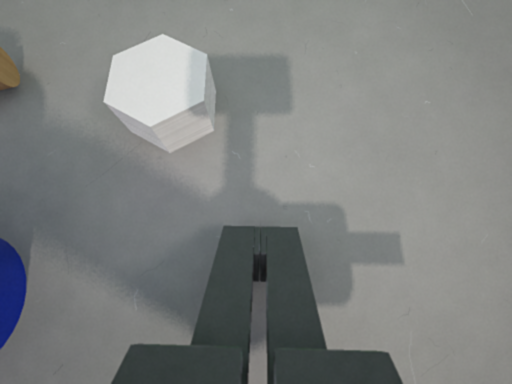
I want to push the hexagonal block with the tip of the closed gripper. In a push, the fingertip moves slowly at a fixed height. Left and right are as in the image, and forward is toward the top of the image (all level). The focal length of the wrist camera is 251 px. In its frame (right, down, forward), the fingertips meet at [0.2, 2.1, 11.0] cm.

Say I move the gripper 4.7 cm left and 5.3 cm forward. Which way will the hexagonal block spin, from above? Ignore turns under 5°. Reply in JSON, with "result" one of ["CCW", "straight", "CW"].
{"result": "CW"}

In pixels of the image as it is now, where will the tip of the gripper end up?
[165, 132]
